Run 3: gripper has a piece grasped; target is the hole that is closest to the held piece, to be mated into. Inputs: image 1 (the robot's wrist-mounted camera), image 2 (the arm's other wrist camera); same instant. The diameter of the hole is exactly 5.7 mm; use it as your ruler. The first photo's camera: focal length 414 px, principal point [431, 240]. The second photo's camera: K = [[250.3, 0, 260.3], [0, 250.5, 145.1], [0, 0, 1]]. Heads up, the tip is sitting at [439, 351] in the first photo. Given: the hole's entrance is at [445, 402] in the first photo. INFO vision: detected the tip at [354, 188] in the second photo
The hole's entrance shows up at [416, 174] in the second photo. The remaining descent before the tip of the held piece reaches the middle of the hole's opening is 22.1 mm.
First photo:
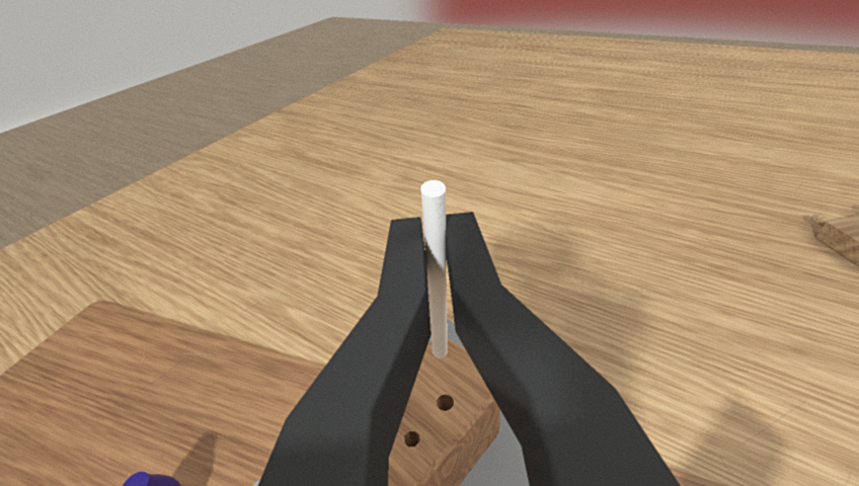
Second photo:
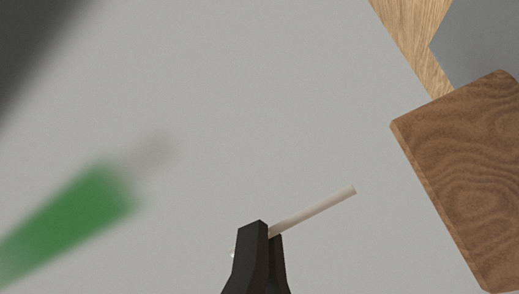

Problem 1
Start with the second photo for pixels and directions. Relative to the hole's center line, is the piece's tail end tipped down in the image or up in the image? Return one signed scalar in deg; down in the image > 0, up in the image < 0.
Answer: +6
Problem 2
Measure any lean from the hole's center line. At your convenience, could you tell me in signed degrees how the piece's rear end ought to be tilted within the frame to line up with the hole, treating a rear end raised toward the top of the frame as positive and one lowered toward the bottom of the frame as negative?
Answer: +6°
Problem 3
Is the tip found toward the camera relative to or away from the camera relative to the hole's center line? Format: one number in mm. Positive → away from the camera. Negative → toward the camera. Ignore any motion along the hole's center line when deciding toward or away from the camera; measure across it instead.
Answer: +2
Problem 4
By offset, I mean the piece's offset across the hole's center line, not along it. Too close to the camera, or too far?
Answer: Too far.
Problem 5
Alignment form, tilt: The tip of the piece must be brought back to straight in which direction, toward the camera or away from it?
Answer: The tip must be brought back 7° toward the camera.
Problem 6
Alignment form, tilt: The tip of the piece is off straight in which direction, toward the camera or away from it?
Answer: The tip is off straight by 7° away from the camera.
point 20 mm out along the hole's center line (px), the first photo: [441, 366]
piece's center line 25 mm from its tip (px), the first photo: [438, 305]
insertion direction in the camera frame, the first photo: [0.08, 0.77, 0.64]
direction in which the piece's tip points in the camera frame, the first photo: [0.03, 0.66, 0.75]
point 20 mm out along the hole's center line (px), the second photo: [361, 194]
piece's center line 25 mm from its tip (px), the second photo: [301, 216]
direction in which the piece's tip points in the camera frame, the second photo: [0.80, -0.52, -0.29]
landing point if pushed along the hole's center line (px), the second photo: [411, 166]
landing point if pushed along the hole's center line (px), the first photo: [444, 391]
